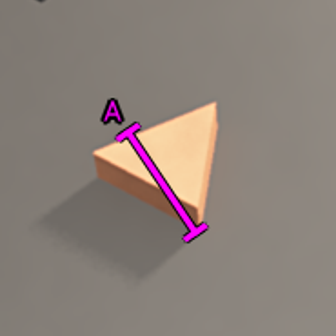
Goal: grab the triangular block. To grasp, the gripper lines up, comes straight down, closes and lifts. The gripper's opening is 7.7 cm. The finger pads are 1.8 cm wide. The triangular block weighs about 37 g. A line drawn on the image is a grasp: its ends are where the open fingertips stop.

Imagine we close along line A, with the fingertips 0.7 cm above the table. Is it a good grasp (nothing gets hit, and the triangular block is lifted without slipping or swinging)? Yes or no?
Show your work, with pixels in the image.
Open fingertips: (128, 132) and (195, 232)
Way in: clear.
The fingers overlap it by 1.3 cm from their tips.
Width at the pads: 5.8 cm
Once gripped, the pads press on it head-on.
Weight: about 37 g
Center of mass: (170, 165), 1.1 cm horizontally from the middle of where it's gripped
The pads can hold that.
Answer: Yes
